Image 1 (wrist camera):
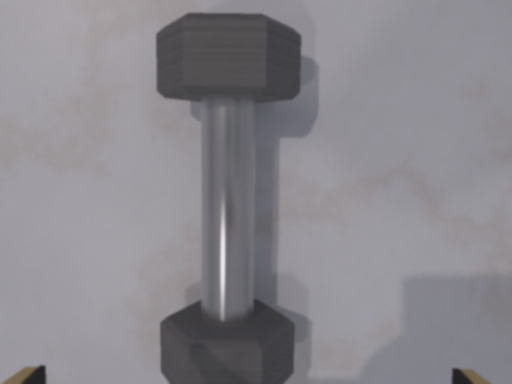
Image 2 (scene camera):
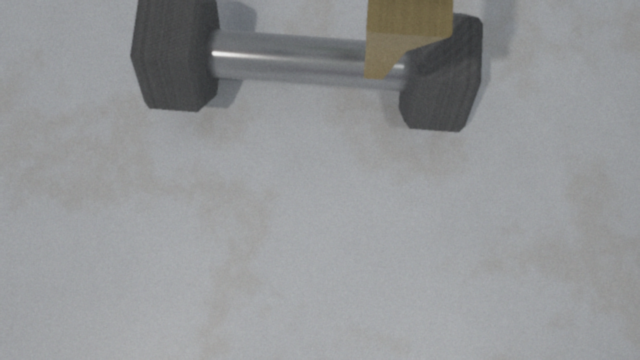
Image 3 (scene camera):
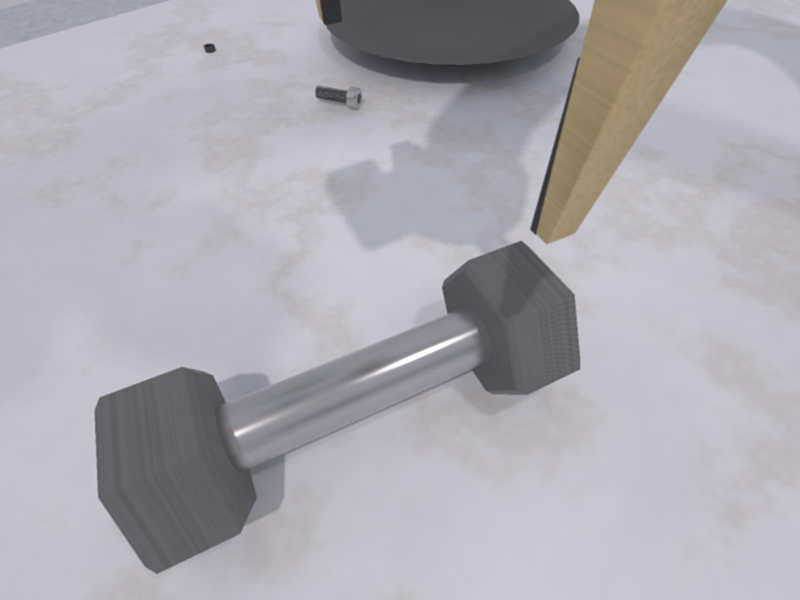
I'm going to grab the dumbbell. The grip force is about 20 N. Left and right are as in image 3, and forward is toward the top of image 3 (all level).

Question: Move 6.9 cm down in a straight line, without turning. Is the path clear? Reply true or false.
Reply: true
